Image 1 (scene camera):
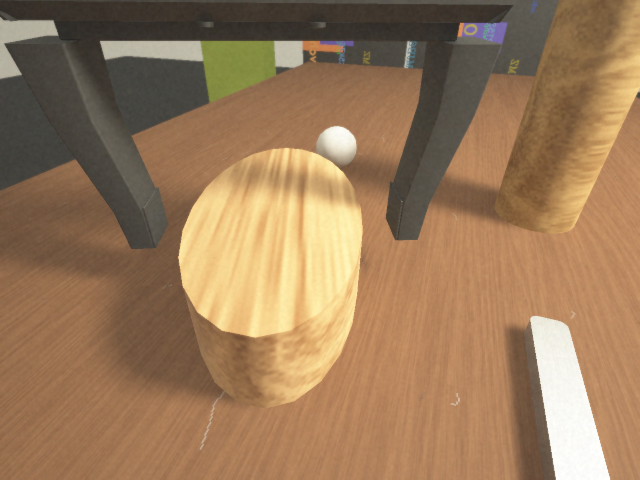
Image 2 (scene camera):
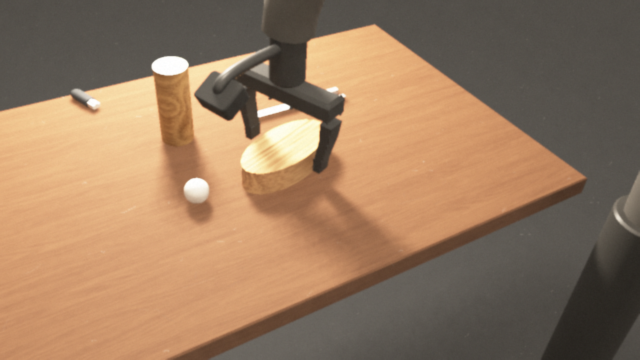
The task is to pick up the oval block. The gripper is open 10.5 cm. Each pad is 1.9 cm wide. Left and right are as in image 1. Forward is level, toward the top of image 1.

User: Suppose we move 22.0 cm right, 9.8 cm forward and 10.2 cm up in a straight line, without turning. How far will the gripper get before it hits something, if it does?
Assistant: About 1.8 cm
